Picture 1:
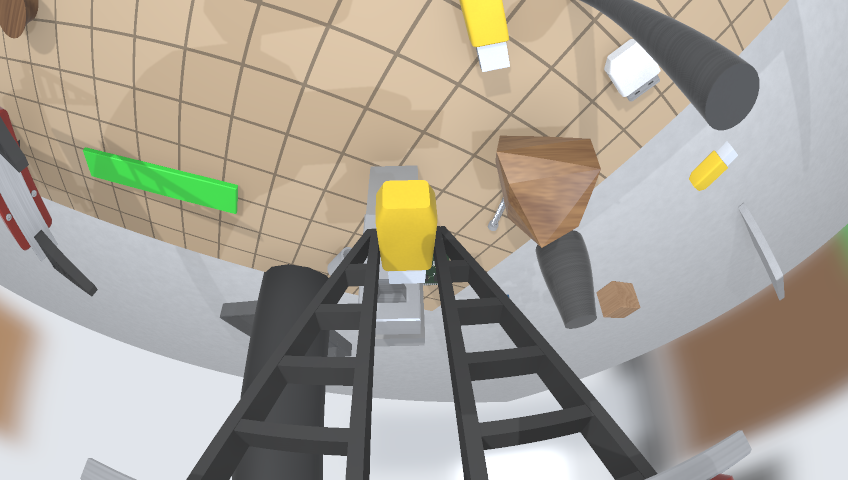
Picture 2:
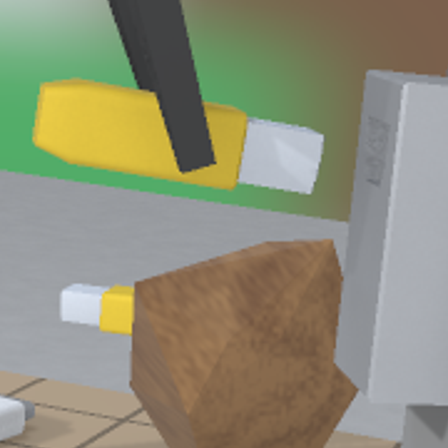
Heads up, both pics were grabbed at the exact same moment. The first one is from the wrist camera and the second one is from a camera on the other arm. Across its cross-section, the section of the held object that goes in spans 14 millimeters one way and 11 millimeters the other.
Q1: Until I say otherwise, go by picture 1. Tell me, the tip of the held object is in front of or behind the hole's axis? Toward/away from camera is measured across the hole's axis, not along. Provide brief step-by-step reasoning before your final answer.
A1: Picture 1: tip at [406, 271], hole at [389, 290]
Picture 2: tip at [311, 161], hole at [375, 151]
Let g be the gap along the axis, d the offset away from picture 1's camera, and s the offset to the right in picture 1
s ≈ 7.9 mm
In picture 1 it looks 6.7 mm out along the axis: 0.46 g + 0.89 d - 0.05 s = 6.7
In picture 2 it looks 11.5 mm out along the axis: 0.96 g + 0.01 d + 0.27 s = 11.5
Solving: g = 9.7 mm, d = 2.9 mm
So: Behind
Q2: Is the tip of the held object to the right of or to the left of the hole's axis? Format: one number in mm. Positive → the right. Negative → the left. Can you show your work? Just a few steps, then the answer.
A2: Tip at [406, 271], hole at [389, 290]
Gap along the axis ≈ 9.7 mm
Pushed straight in, it lands at [407, 282]
Its miss has a component of 18.5 px to the right
Scale that way ≈ 2.35 px/mm
Offset = 18.5 / 2.35 = 7.9 mm
So: +7.9
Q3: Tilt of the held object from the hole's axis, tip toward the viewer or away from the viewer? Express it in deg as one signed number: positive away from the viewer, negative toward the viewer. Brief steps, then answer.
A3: If it were straight, the held object would be seen about 31° from end-on
It's seen about 26° from end-on
Its rear end leans 31 - 26 = 5° toward the viewer, so its tip points away from the viewer
So: +5
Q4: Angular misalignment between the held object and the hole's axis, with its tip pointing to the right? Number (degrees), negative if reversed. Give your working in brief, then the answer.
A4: Tip at [406, 271]
30 mm back along its center line: [406, 231]
If it were straight, that would be at [404, 225]
The difference has a component of 0.8 px to the right
At about 3.04 px/mm, that's 0.8 / 3.04 = 0.3 mm
Its rear end leans asin(0.3 / 30) = 1° that way, so its tip points to the left
So: -1
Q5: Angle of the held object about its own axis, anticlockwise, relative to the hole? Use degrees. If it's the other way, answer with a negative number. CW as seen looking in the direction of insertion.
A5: +1
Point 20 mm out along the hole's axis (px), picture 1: [385, 266]
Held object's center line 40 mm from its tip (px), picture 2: [93, 123]
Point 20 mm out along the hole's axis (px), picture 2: [266, 142]
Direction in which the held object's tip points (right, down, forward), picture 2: [0.95, 0.13, 0.29]
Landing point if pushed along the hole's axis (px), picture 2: [362, 165]
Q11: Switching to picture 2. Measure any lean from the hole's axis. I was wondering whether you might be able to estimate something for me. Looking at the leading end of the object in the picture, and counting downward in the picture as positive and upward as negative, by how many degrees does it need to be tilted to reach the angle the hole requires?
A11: -5°
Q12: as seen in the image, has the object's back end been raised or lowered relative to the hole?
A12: it's been raised.
